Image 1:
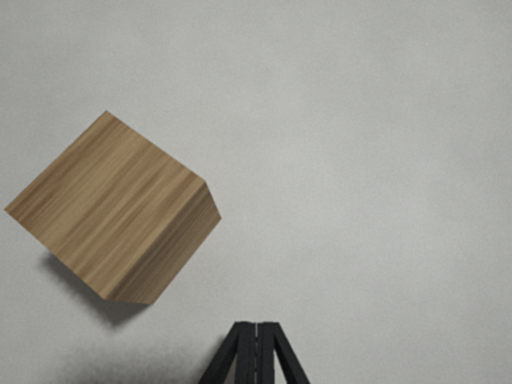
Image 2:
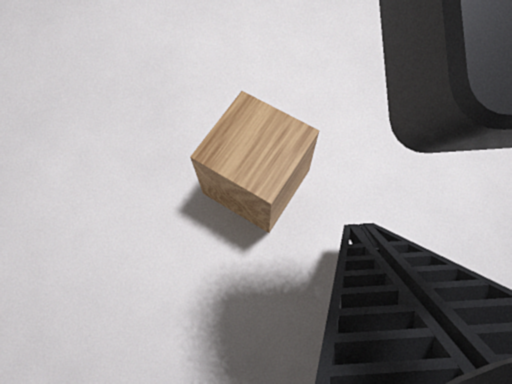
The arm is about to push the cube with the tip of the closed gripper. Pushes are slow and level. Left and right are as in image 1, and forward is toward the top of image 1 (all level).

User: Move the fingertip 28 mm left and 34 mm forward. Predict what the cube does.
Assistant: It slides, and turns counterclockwise by about 10° (seen from above).

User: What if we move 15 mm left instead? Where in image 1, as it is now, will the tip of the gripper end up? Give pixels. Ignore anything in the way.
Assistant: (206, 327)

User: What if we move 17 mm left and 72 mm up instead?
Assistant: (51, 354)

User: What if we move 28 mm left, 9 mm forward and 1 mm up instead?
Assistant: (164, 294)

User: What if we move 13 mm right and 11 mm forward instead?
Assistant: (298, 286)

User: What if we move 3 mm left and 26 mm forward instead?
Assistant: (248, 240)

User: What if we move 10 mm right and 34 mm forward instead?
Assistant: (287, 215)
